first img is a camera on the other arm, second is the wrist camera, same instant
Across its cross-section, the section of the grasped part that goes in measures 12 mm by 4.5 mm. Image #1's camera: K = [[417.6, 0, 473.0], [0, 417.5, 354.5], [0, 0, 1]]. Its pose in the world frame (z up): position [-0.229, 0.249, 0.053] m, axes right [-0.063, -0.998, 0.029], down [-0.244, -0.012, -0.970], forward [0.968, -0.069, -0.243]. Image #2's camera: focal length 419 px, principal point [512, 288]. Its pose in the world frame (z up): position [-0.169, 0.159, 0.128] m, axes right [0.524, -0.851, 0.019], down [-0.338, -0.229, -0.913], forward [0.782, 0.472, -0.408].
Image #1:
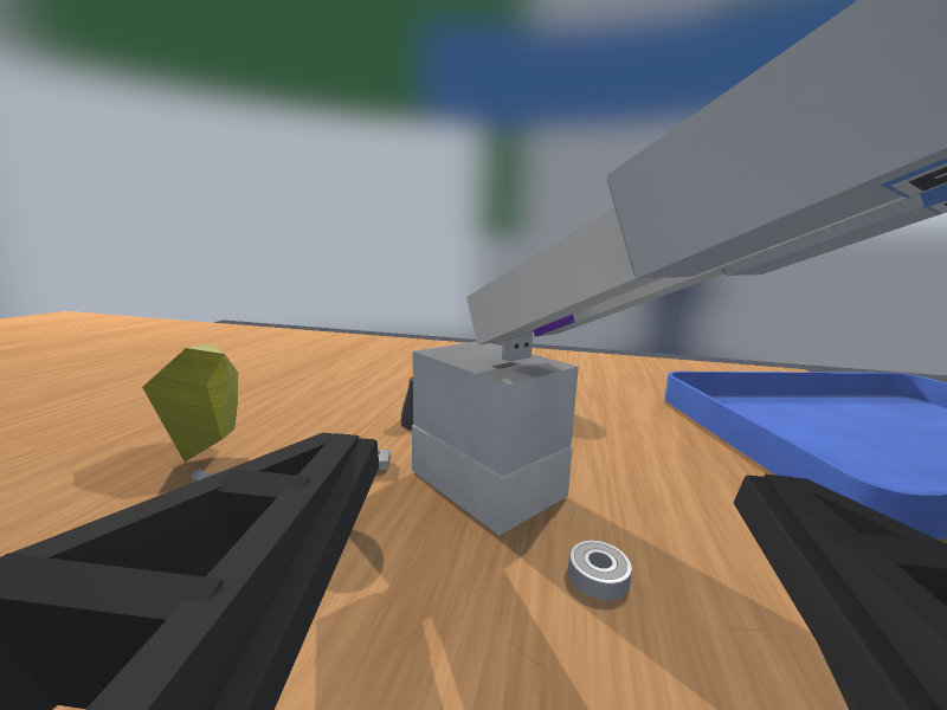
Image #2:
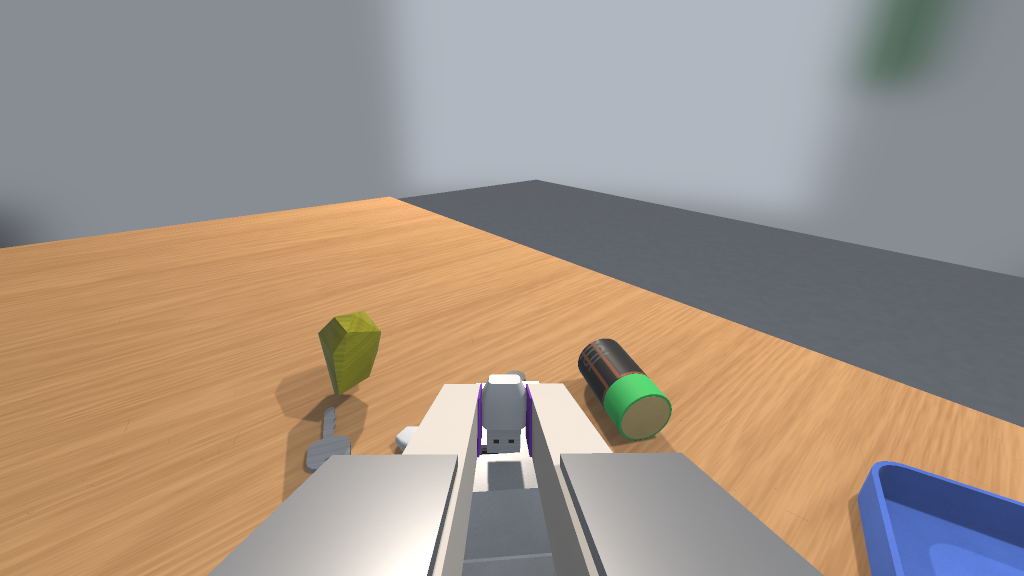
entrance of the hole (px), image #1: [505, 365]
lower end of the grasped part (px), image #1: [516, 358]
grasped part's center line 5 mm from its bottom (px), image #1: [517, 346]
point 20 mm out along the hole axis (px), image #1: [508, 315]
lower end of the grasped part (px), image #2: [503, 448]
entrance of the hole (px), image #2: [494, 449]
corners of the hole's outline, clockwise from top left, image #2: [477, 445], [510, 443], [511, 452], [478, 454]
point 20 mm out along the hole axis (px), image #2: [494, 406]
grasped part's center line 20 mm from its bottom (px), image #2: [504, 404]
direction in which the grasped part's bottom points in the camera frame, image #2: [-0.02, 0.91, 0.41]
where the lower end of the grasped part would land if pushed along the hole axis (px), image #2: [503, 454]
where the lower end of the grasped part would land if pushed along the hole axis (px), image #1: [516, 365]

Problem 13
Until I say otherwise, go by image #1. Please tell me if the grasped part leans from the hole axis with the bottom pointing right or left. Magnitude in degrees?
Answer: 0°

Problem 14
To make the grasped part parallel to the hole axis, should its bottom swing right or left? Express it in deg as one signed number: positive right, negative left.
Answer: 0

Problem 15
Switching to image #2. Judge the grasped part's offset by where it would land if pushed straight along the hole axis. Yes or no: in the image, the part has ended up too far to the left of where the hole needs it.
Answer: No

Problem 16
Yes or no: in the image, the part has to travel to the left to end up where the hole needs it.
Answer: Yes
